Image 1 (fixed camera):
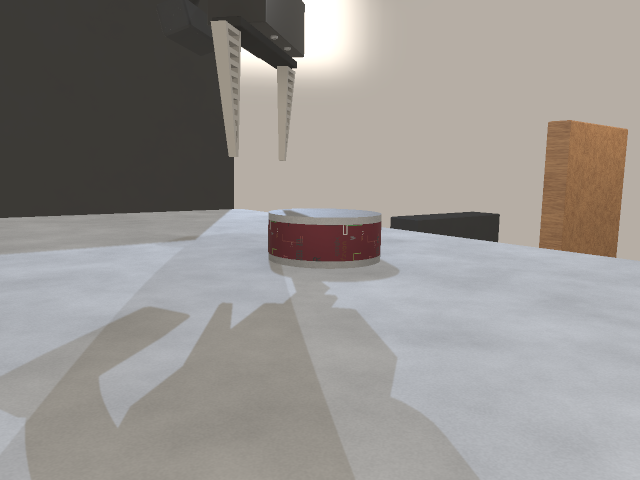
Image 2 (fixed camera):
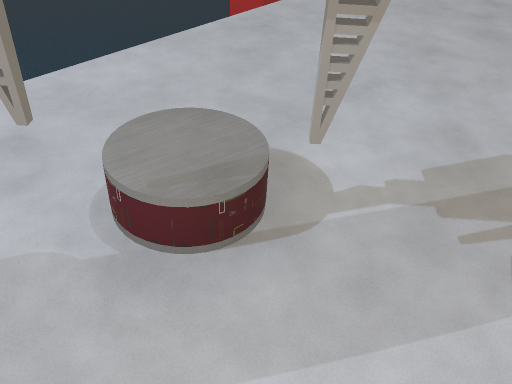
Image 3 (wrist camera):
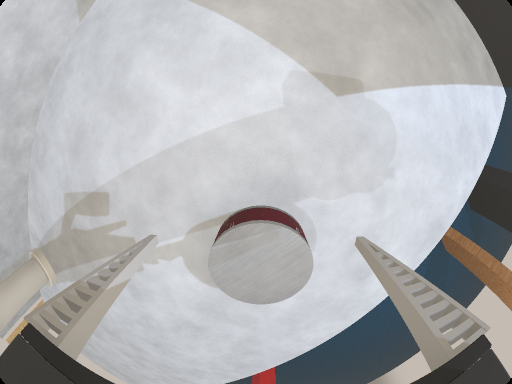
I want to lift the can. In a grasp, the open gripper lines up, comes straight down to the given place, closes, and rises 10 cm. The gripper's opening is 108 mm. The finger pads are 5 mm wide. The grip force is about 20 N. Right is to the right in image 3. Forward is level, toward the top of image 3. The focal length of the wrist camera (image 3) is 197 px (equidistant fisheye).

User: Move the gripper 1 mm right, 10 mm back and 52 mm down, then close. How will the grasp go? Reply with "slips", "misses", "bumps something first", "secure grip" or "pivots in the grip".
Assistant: slips
